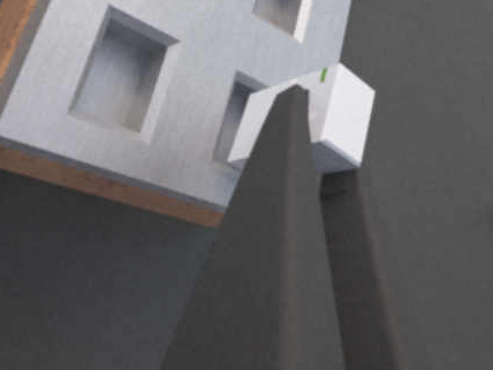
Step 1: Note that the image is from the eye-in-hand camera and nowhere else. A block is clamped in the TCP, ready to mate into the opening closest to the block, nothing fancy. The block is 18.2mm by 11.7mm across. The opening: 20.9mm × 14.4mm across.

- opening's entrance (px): [252, 129]
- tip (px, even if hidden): [255, 138]
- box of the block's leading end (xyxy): [228, 98, 280, 179]
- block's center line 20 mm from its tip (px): [313, 123]
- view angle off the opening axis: 38 degrees
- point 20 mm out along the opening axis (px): [307, 122]
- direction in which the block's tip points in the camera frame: [-0.69, 0.23, 0.68]
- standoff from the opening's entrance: 0.29 cm
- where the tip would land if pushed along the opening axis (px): [248, 139]
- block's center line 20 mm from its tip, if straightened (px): [312, 133]
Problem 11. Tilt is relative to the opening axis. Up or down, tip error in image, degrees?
Down 6°
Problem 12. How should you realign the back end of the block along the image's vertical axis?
Tilt it down
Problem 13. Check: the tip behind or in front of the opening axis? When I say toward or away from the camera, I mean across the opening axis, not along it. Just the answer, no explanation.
in front
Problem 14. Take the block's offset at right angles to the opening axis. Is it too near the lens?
Yes
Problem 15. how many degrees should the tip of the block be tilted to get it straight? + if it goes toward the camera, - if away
-2°
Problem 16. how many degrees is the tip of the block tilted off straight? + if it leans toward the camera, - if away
+2°
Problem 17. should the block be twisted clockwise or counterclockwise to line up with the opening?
counterclockwise
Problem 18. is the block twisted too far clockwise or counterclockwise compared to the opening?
clockwise
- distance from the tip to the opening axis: 0.29 cm
